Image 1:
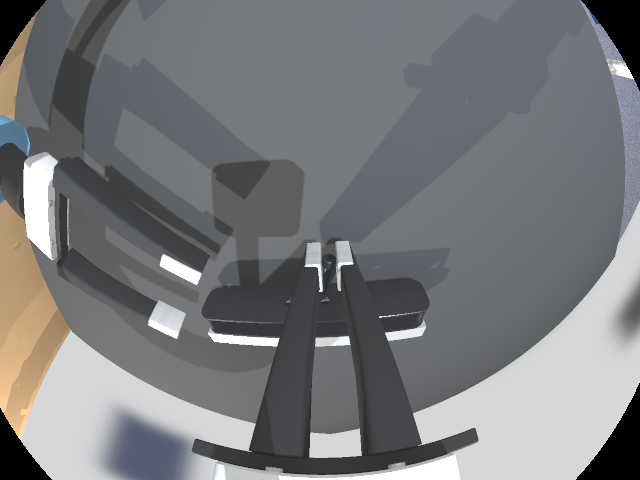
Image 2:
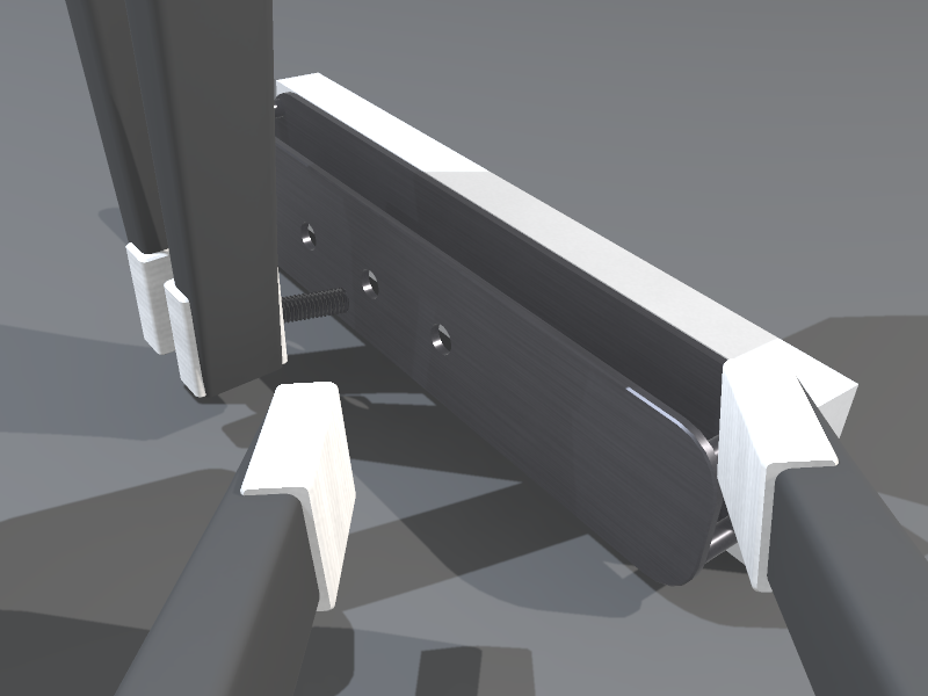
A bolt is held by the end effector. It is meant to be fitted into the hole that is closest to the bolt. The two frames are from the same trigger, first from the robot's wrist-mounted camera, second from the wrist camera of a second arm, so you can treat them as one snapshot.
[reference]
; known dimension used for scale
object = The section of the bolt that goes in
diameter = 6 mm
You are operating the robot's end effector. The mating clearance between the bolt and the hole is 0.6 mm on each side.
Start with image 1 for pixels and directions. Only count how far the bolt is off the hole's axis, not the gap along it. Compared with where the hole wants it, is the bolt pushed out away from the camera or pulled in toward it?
Pushed out

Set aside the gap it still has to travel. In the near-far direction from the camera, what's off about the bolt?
It's too far from the camera.

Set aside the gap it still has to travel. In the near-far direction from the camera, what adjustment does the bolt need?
Move it nearer the camera.

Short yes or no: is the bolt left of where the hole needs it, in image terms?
Yes

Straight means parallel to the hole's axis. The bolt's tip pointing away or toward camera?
away

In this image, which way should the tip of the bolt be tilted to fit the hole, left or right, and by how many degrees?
Right, 10 degrees

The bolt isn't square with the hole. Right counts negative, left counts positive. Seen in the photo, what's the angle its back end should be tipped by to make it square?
10°
